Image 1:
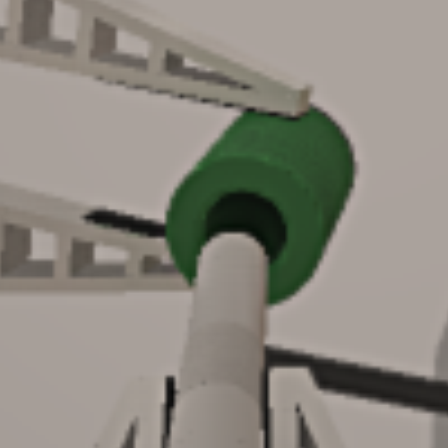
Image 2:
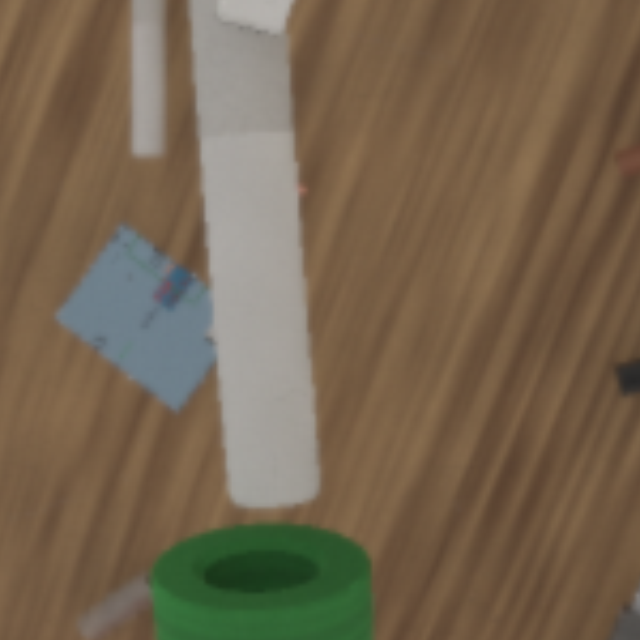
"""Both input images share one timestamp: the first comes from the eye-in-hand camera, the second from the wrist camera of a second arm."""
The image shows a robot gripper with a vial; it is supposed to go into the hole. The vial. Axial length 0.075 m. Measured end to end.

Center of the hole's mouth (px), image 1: (243, 233)
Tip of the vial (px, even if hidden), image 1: (233, 262)
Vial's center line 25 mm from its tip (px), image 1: (227, 323)
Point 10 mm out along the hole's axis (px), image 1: (229, 255)
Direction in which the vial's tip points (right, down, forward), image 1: [-0.03, -0.13, 0.99]
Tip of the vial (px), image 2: (275, 498)
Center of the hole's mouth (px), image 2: (260, 563)
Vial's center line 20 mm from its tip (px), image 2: (259, 307)
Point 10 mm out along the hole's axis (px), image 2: (255, 475)
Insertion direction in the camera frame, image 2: [0.02, 0.96, 0.29]
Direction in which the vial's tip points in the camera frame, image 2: [0.07, 0.99, 0.13]
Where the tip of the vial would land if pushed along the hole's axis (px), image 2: (279, 562)
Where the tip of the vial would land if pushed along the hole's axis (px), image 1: (243, 246)
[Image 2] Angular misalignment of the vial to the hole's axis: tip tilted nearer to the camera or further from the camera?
Nearer
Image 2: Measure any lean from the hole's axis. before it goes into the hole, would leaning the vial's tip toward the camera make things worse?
yes
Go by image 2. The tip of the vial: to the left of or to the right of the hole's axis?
Right
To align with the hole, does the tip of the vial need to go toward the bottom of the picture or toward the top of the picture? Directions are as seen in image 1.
Up
